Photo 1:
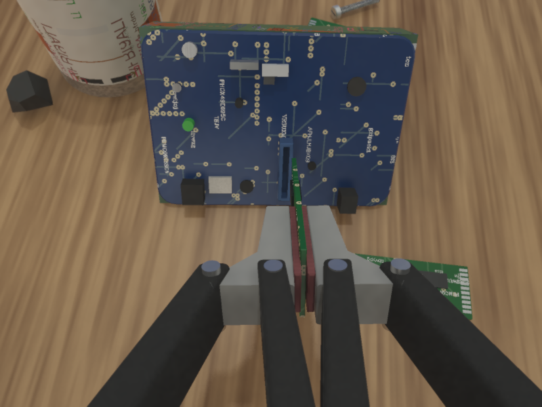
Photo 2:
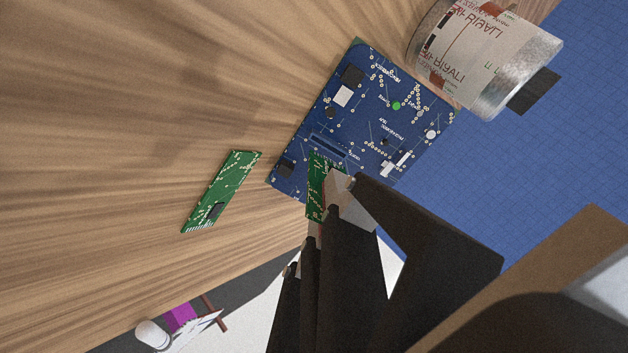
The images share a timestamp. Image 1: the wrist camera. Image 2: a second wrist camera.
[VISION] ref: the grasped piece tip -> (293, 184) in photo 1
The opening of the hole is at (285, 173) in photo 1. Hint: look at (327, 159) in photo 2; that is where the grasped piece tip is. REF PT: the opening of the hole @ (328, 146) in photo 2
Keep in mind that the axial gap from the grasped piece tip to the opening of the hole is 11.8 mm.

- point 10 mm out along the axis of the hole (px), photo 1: (286, 183)
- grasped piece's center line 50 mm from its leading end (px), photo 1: (300, 258)
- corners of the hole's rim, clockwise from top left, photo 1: (283, 146), (289, 147), (287, 198), (281, 198)
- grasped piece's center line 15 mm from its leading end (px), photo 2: (328, 171)
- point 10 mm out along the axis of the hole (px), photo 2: (328, 153)
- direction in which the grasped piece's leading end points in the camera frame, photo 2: [0.01, -0.48, 0.88]
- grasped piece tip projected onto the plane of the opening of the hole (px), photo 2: (327, 150)
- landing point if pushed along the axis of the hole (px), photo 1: (291, 172)

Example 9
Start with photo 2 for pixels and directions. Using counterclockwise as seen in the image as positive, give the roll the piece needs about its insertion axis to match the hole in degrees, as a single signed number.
-2.6

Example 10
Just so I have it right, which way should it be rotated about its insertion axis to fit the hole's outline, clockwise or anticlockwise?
Clockwise

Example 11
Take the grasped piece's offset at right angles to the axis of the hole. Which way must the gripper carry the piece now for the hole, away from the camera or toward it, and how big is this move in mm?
Toward the camera, 3 mm.

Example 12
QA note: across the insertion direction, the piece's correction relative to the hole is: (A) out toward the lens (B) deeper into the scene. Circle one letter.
A

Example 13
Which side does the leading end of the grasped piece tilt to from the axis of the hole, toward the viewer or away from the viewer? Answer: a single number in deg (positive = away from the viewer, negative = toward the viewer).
1.5
